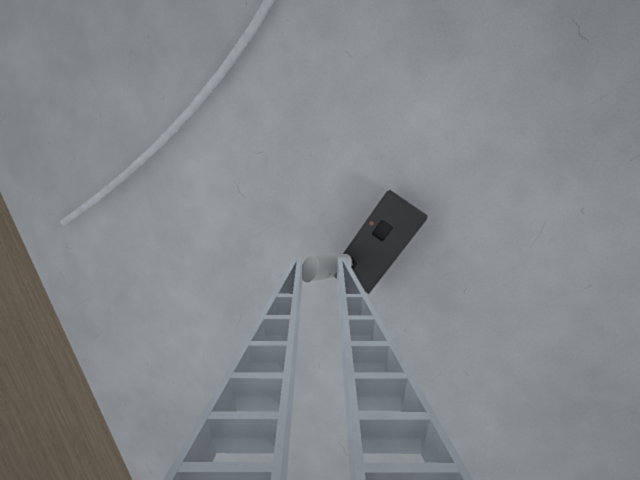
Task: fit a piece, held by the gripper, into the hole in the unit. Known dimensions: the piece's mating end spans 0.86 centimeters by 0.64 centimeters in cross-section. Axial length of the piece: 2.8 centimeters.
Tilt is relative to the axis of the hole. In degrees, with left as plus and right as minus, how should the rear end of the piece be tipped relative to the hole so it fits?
-30°

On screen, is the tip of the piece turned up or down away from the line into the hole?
down

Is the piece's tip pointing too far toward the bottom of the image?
Yes

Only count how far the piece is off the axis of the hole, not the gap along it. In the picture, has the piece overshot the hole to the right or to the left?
It has overshot to the left.

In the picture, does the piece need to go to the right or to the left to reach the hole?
It needs to go to the right.

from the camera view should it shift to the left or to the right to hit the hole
to the right

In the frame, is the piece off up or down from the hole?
down

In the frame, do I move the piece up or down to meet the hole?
up
